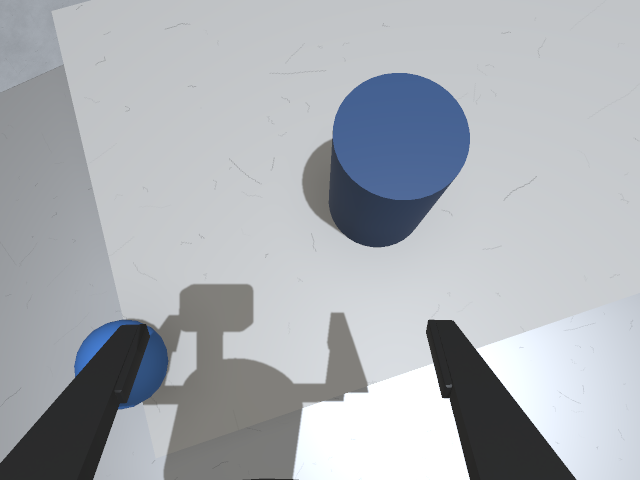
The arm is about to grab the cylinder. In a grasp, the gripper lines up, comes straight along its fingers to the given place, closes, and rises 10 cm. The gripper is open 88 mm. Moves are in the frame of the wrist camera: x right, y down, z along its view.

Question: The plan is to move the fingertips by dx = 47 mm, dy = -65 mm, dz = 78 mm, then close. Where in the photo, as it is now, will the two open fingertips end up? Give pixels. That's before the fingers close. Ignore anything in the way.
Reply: (305, 163) and (489, 160)

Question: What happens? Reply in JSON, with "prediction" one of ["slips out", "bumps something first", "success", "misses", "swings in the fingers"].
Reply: {"prediction": "success"}

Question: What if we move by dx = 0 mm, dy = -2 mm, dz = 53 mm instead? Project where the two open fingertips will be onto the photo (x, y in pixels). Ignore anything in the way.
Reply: (192, 302) and (399, 299)

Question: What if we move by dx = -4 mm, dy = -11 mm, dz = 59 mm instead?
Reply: (186, 279) and (387, 276)
